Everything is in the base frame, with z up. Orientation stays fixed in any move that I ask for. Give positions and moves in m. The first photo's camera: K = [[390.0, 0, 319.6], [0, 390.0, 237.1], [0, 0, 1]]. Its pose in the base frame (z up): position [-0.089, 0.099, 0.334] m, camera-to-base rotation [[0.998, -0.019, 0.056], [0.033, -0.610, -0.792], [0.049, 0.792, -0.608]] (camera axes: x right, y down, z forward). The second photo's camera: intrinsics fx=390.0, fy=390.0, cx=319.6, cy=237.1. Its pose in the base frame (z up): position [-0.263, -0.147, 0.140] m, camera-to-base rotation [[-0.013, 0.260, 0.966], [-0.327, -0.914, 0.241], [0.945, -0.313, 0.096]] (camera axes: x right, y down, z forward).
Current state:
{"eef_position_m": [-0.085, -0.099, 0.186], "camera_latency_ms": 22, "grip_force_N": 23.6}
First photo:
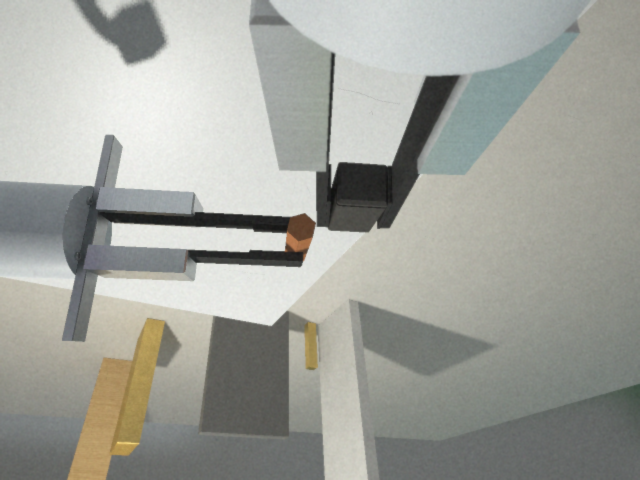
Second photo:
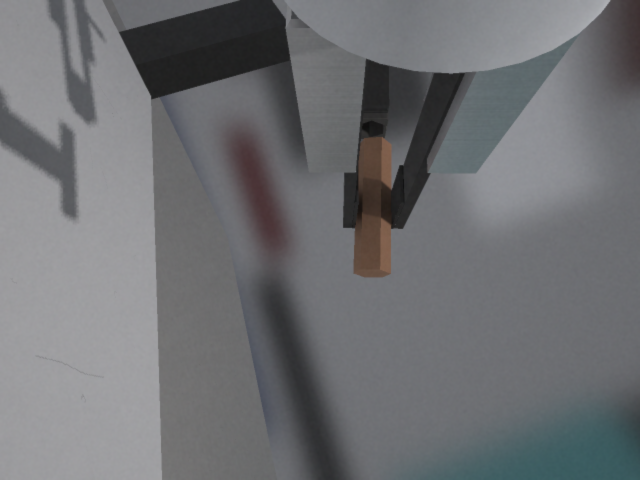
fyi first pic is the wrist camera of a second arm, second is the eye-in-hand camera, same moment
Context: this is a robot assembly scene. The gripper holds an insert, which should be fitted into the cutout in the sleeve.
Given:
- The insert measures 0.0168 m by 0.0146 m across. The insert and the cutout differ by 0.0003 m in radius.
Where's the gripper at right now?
[-0.085, -0.099, 0.186]

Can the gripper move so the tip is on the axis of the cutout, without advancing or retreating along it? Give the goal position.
[-0.063, -0.100, 0.187]

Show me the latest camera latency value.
22 ms
